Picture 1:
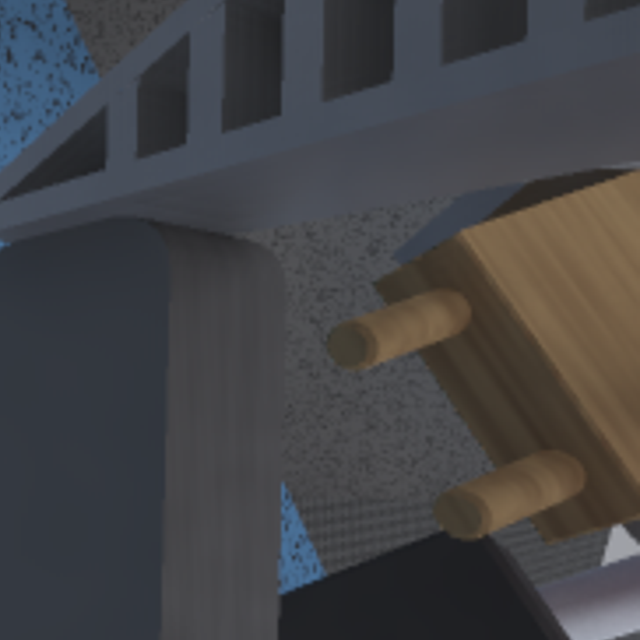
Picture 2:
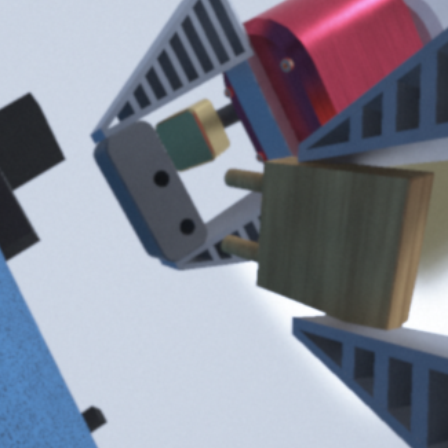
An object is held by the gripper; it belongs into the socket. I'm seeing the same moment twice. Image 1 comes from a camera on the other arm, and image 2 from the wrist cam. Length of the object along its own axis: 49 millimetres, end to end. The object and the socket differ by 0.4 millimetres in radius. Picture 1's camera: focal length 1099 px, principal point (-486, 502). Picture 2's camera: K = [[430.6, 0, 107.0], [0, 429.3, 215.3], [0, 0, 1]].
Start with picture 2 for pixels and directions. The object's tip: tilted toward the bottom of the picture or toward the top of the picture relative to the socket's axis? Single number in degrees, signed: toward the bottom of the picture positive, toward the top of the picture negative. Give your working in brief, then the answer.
Tip at (227, 210)
30 mm back along its center line: (324, 235)
If it were straight, that would be at (300, 209)
The difference has a component of 27.5 px toward the bottom of the picture
At about 4.2 px/mm, that's 27.5 / 4.2 = 6.5 mm
Its tail end leans asin(6.5 / 30) = 13° that way, so its tip points toward the top of the picture
Final answer: -13

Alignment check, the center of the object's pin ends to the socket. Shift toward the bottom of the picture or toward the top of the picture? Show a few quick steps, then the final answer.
Tip at (227, 210), socket at (174, 203)
Gap along the axis ≈ 31.3 mm
Pushed straight in, it lands at (179, 211)
Its miss has a component of 8.6 px toward the bottom of the picture
Scale that way ≈ 2.71 px/mm
Offset = 8.6 / 2.71 = 3.2 mm
Final answer: up

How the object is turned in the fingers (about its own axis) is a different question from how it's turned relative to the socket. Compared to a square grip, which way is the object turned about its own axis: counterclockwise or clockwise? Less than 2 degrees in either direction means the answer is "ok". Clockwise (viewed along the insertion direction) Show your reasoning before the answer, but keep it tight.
Across its tip, its midline runs from (225, 251) to (229, 168)
Square in the fingers, that would run from (218, 252) to (236, 168)
So it's rolled about 14° counterclockwise
Final answer: counterclockwise

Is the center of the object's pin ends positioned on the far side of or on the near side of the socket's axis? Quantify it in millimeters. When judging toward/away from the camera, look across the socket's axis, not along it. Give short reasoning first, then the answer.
Tip at (227, 210), socket at (174, 203)
Gap along the axis ≈ 31.3 mm
Pushed straight in, it lands at (179, 211)
Its miss has a component of 4.6 px to the far side
Scale that way ≈ 2.47 px/mm
Offset = 4.6 / 2.47 = 1.9 mm
Final answer: 1.9 mm to the far side

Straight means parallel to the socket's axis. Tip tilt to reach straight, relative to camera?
17° away from the camera.

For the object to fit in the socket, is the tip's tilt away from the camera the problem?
No

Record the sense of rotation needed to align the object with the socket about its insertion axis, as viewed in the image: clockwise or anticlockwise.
anticlockwise

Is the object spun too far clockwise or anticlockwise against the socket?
clockwise
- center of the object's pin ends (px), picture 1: (401, 430)
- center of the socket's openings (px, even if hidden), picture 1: (208, 450)
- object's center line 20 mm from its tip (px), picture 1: (530, 378)
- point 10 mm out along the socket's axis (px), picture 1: (274, 455)
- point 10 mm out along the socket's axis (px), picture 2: (187, 202)
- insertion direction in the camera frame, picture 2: [-0.30, 0.00, 0.95]
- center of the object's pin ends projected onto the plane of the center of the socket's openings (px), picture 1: (210, 412)

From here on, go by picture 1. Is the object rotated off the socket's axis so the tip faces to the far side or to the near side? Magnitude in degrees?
6 degrees to the far side

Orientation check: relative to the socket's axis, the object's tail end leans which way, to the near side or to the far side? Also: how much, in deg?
6 degrees to the near side
